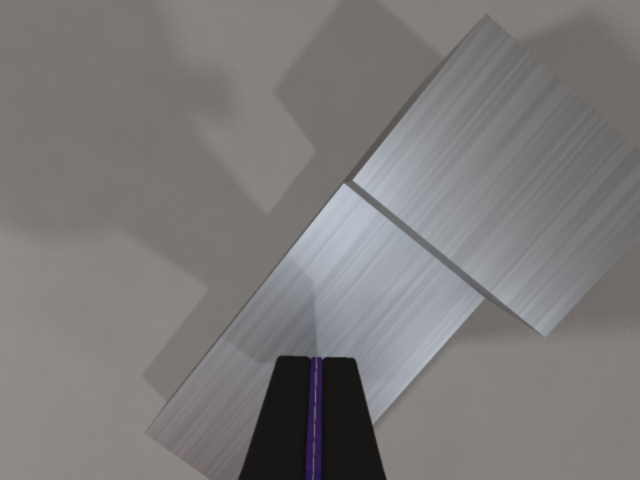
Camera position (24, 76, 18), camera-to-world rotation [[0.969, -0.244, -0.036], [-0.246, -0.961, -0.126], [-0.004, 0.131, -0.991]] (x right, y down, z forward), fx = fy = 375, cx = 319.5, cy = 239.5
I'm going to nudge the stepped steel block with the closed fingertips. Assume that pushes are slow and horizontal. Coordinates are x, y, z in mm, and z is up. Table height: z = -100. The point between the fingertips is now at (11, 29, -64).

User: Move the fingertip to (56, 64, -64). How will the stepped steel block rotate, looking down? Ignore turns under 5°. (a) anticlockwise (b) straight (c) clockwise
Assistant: b

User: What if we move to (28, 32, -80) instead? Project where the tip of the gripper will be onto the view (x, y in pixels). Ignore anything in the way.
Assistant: (374, 344)
